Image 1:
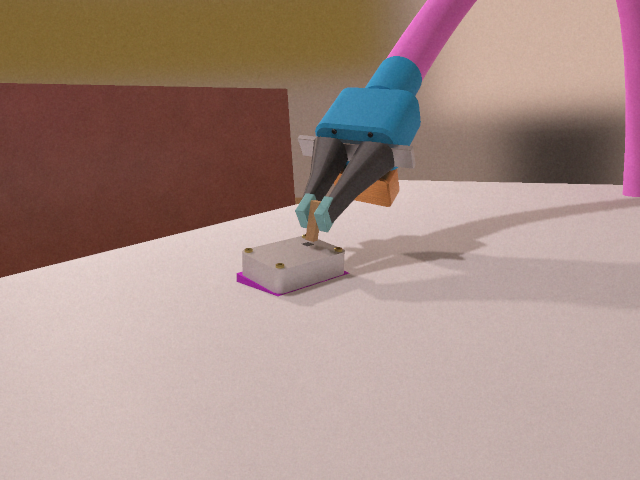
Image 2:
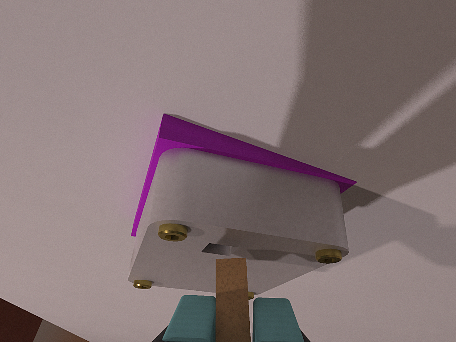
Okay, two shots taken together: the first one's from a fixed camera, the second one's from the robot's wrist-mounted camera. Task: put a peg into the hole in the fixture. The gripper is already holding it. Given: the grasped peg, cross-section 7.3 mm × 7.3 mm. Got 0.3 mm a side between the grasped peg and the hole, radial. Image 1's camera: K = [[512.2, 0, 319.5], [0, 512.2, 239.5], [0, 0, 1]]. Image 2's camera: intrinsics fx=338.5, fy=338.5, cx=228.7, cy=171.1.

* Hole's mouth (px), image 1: (307, 244)
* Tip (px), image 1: (311, 240)
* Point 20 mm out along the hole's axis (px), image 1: (308, 220)
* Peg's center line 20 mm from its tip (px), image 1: (315, 215)
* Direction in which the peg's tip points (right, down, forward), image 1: [-0.15, 0.96, 0.23]
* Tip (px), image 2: (231, 264)
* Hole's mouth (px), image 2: (219, 249)
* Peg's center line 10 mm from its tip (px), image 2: (232, 305)
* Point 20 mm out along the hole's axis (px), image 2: (215, 335)
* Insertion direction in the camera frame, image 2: [0.04, -0.86, 0.51]
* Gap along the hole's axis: 0.38 cm
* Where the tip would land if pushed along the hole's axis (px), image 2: (231, 249)
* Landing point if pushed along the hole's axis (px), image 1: (311, 244)
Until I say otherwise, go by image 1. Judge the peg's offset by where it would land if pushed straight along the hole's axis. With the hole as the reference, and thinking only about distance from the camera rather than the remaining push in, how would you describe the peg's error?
Closer to the camera than the target
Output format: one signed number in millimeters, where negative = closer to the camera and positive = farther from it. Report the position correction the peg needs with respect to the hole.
1.2
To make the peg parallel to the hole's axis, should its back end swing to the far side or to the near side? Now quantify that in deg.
Near side, 5 degrees
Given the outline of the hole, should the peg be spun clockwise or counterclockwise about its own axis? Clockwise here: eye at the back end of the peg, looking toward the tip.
Clockwise
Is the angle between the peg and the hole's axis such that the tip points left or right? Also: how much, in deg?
Left, 7 degrees
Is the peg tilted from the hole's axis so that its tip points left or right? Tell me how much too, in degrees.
Left, 7 degrees
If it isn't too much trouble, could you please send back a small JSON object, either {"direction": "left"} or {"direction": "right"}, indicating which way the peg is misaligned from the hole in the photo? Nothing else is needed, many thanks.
{"direction": "right"}
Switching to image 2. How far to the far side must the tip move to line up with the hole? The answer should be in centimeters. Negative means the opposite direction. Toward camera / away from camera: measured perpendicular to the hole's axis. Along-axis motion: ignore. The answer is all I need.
0.05
